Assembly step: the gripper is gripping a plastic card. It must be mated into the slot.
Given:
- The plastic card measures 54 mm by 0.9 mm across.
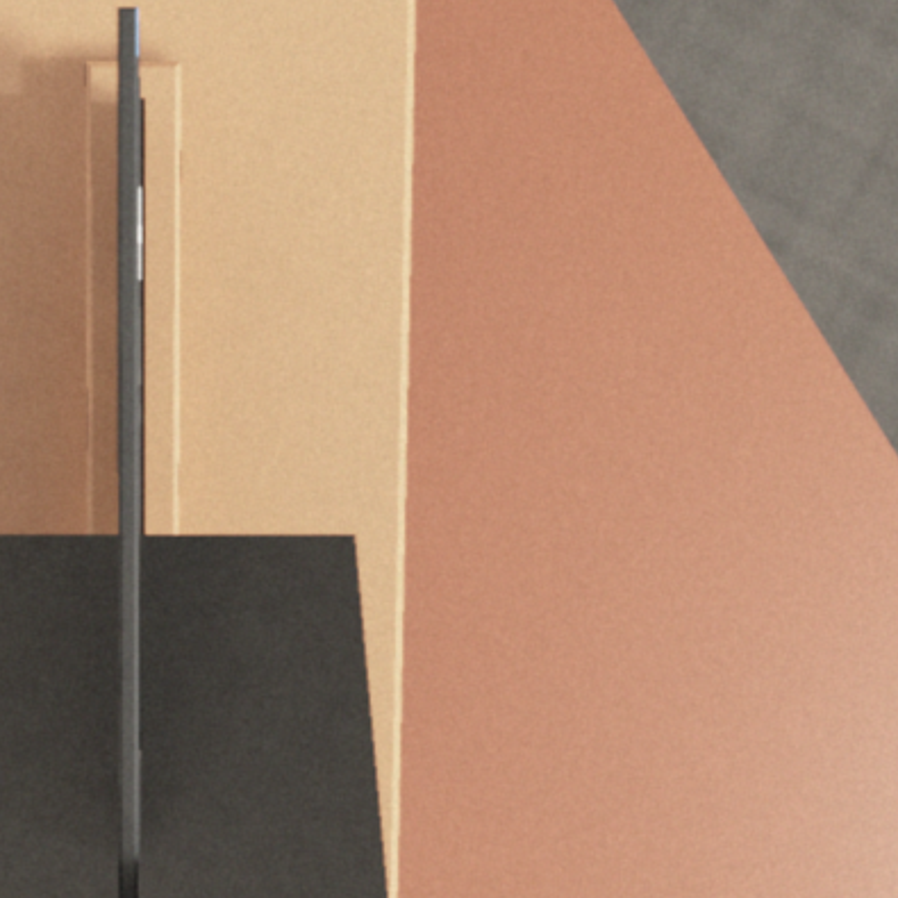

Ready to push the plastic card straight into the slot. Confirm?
Yes. It's lined up and straight, so slide it straight in.
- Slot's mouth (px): [133, 460]
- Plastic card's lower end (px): [134, 463]
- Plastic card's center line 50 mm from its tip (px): [131, 545]
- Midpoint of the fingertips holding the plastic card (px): [129, 592]
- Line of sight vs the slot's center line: 5°
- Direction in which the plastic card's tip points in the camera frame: [0.01, -0.18, 0.98]
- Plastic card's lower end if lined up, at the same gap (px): [133, 461]
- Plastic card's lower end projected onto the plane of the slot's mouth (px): [134, 463]
